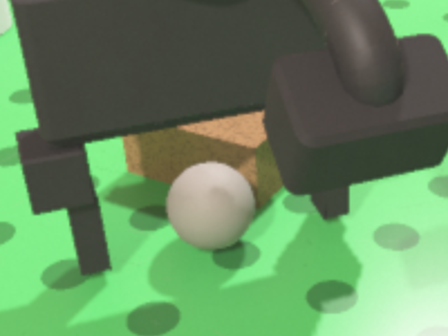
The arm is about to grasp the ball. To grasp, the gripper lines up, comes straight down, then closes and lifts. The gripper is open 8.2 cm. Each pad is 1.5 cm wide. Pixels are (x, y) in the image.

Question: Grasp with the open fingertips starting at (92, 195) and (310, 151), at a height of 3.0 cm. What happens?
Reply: It slips out of the fingers as they lift.
